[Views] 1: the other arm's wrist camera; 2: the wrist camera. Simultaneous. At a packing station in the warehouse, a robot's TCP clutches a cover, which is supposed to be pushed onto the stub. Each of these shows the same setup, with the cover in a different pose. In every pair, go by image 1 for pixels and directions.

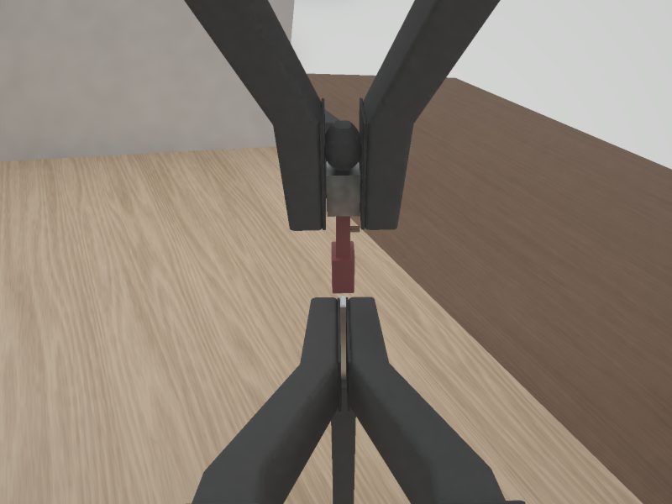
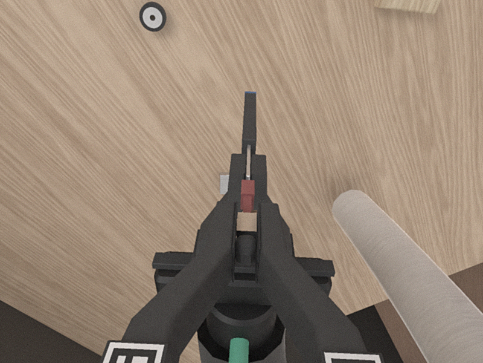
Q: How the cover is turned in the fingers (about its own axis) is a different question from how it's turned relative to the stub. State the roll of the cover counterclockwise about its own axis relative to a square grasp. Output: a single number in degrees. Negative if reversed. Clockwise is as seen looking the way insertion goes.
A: 0

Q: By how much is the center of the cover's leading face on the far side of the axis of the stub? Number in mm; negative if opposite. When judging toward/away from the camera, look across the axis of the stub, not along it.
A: 0.0

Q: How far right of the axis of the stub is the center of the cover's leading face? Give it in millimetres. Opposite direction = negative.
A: 0.0
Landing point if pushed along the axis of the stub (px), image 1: (342, 300)
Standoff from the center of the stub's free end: 6.7 mm

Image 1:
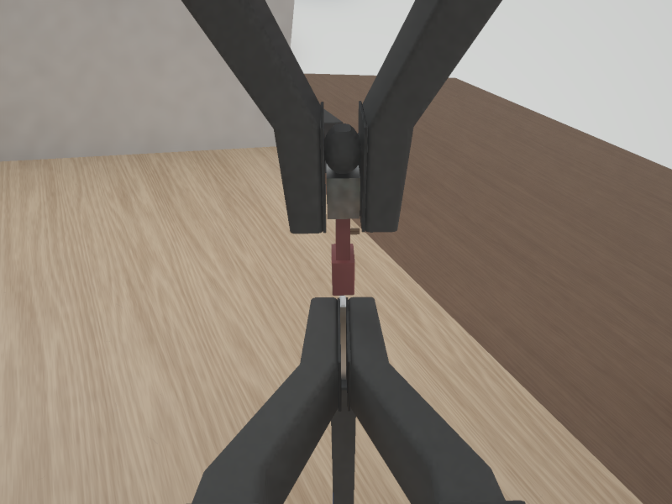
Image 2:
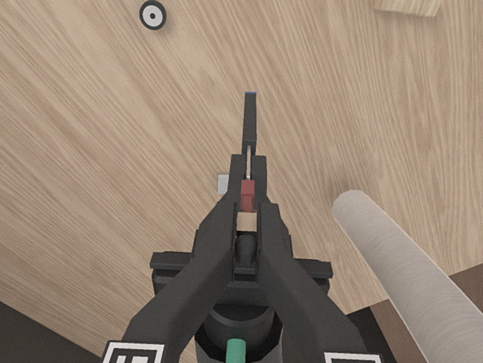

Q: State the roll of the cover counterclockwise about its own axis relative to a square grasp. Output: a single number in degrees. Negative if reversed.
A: 0

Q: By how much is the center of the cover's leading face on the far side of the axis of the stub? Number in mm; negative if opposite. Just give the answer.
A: 0.0

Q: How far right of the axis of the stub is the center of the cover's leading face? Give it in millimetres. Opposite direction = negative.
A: 0.0
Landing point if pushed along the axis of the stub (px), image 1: (342, 300)
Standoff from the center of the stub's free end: 5.9 mm

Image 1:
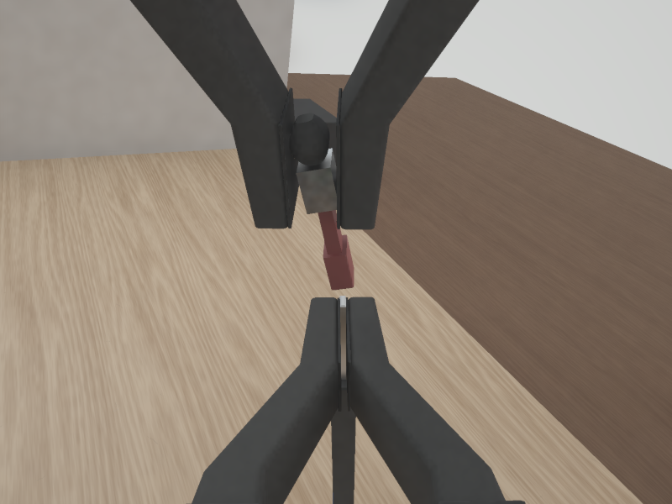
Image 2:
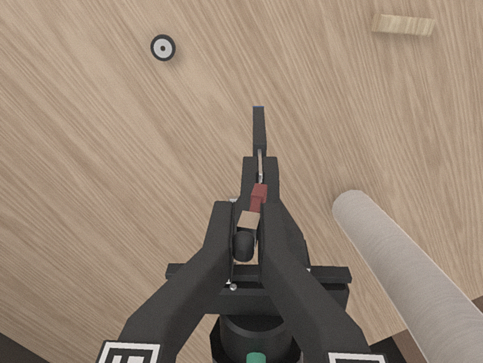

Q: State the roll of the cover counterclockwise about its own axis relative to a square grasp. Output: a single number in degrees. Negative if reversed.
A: 0

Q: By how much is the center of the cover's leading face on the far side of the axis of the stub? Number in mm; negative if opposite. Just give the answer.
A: -2.3

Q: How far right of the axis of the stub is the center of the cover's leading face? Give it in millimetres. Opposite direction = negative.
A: 0.0
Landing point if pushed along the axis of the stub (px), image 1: (343, 304)
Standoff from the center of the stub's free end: 10.2 mm

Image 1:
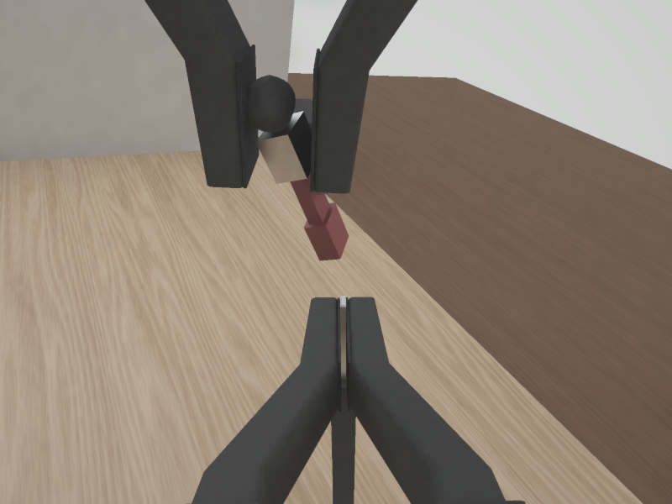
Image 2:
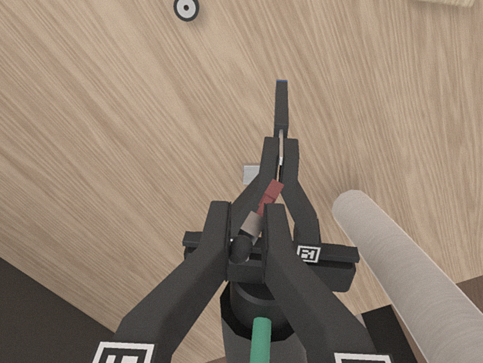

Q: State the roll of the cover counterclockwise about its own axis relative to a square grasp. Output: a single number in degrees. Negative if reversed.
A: -15

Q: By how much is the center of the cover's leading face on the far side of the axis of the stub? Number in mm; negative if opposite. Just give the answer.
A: -2.7

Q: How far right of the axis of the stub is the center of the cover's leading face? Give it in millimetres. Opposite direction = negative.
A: -2.4
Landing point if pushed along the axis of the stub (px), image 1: (335, 305)
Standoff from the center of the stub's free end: 21.4 mm

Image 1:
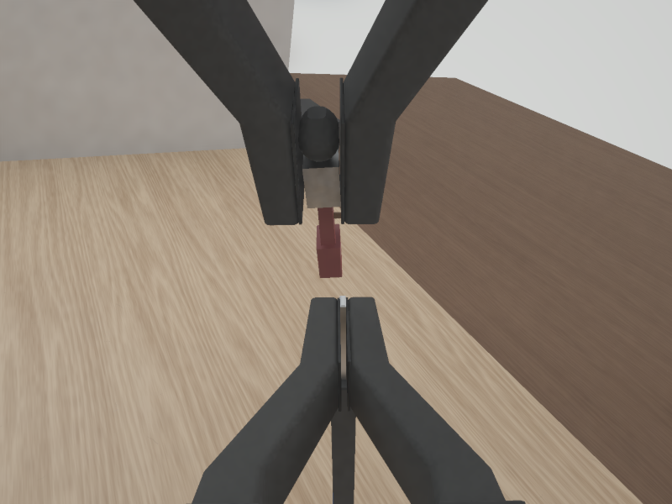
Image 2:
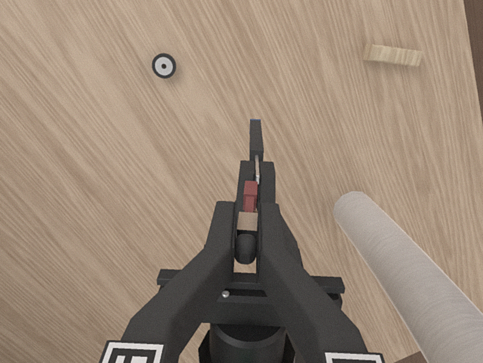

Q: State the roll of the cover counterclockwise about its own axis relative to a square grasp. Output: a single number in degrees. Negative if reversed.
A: 0

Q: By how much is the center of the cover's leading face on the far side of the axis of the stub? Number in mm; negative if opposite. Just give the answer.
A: 0.7

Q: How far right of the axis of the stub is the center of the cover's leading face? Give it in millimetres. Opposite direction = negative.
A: -3.6
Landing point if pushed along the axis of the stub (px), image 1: (331, 298)
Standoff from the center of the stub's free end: 12.8 mm

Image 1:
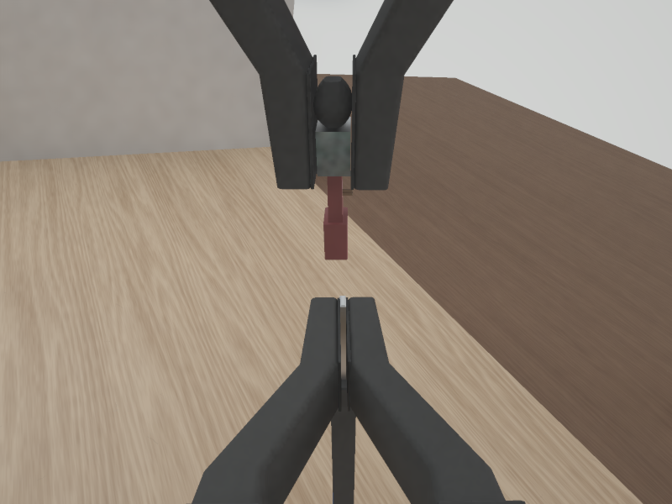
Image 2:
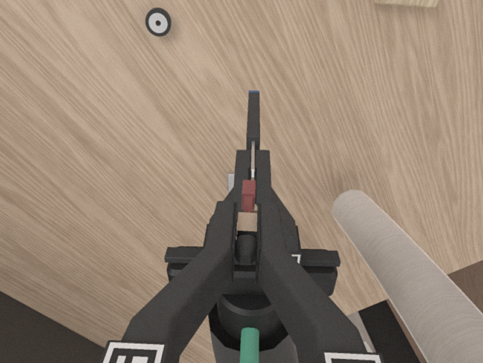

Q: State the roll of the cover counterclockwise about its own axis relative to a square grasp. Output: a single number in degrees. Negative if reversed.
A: 0

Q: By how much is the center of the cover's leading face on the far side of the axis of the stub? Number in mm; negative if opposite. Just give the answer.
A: 2.9

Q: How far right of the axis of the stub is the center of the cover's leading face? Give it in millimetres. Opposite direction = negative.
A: -1.9
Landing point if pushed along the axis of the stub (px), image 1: (337, 294)
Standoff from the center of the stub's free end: 16.9 mm
